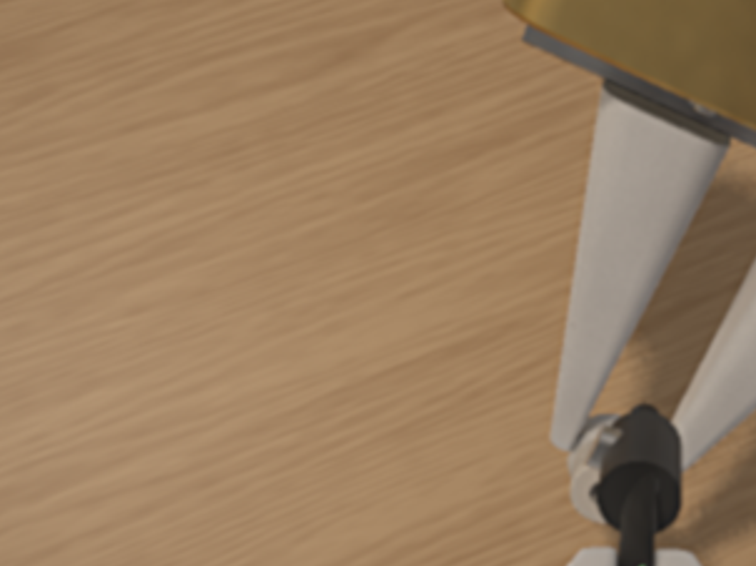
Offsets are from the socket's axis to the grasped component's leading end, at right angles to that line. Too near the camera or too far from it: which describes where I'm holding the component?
Too near the camera.
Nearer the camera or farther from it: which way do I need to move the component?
Farther from it.
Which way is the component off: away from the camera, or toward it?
toward
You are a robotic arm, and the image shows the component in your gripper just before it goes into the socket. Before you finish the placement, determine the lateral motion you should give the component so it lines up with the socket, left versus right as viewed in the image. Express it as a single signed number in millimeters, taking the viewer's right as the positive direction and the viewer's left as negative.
-7.1 mm
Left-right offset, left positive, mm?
-7.1 mm
